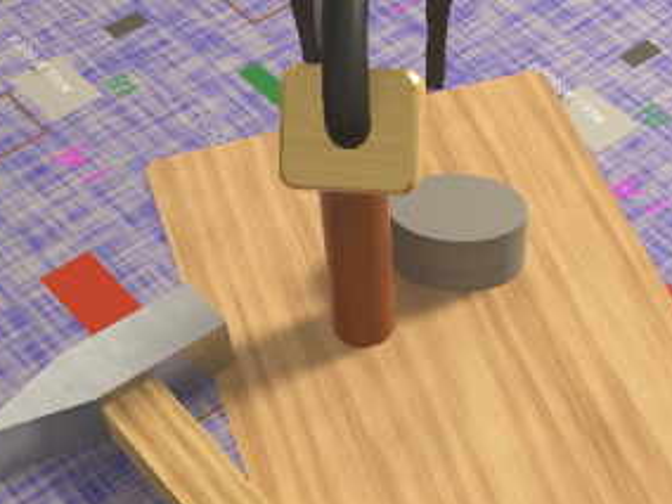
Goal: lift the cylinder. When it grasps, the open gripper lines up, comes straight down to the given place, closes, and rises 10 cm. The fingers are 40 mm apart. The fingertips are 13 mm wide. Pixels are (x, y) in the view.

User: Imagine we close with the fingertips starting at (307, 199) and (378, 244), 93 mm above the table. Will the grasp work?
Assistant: No.
